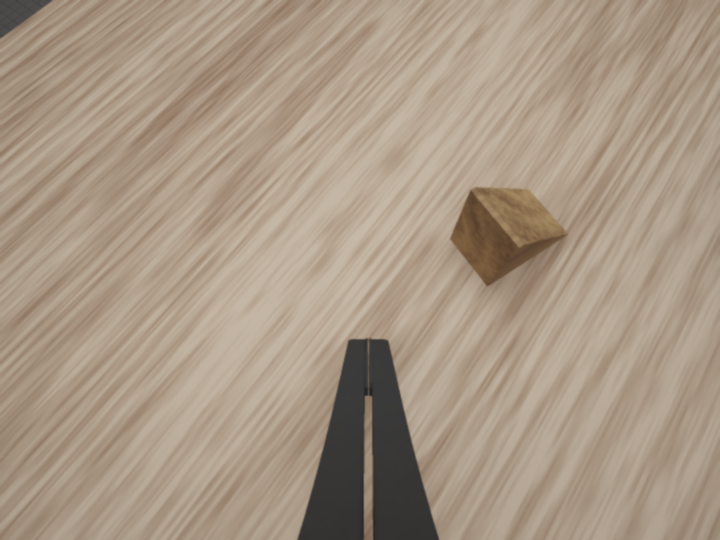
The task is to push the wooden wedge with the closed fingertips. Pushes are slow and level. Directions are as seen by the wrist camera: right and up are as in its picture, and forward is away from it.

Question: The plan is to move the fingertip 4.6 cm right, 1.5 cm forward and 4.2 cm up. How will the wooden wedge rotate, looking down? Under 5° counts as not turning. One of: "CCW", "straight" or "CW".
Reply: CW

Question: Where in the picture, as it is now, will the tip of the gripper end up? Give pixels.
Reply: [475, 236]

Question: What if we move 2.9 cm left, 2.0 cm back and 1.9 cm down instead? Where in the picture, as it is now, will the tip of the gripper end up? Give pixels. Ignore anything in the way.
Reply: [284, 407]

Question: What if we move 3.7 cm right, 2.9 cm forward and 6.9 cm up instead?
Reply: [448, 179]
